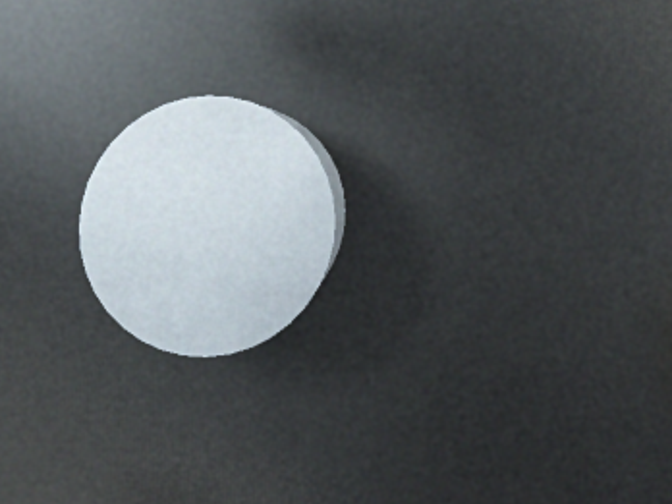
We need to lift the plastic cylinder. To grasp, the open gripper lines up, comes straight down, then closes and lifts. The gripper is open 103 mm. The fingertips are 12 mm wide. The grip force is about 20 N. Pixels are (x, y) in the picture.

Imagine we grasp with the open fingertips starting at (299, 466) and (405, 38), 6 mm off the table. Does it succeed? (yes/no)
no
